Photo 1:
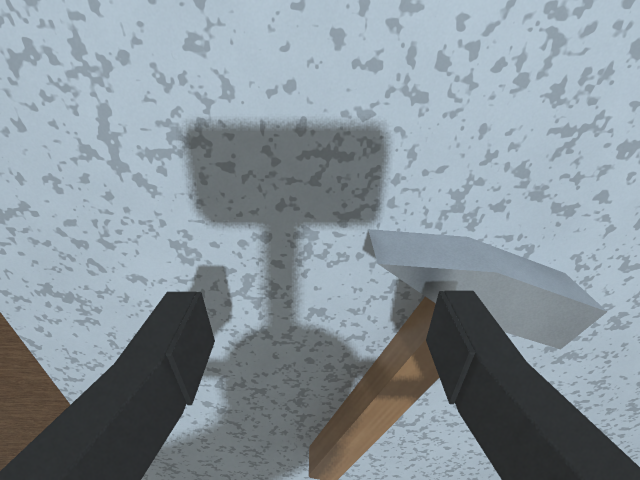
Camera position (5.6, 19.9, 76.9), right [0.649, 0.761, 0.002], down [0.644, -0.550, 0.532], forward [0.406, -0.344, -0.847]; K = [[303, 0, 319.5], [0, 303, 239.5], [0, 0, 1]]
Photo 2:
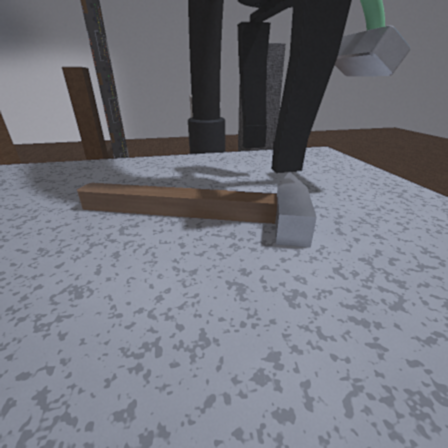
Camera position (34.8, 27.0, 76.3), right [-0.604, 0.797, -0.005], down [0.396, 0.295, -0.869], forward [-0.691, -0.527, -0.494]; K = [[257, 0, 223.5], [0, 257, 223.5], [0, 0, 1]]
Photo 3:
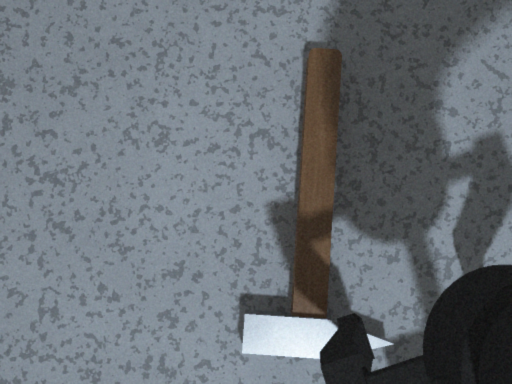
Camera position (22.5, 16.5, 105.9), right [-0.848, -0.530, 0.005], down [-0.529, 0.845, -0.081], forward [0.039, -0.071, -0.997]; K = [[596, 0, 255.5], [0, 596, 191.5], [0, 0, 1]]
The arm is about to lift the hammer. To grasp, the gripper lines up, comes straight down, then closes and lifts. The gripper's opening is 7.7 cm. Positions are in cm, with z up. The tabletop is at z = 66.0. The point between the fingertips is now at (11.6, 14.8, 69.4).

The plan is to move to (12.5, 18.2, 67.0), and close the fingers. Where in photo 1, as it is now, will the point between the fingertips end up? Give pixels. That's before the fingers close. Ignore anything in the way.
(401, 242)

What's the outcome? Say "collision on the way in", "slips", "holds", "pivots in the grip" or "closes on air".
collision on the way in

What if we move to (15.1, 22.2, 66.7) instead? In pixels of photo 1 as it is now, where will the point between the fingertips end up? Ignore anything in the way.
(524, 224)

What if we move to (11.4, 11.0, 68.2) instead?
(247, 335)

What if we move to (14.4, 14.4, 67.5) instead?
(353, 324)

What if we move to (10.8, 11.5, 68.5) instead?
(243, 327)
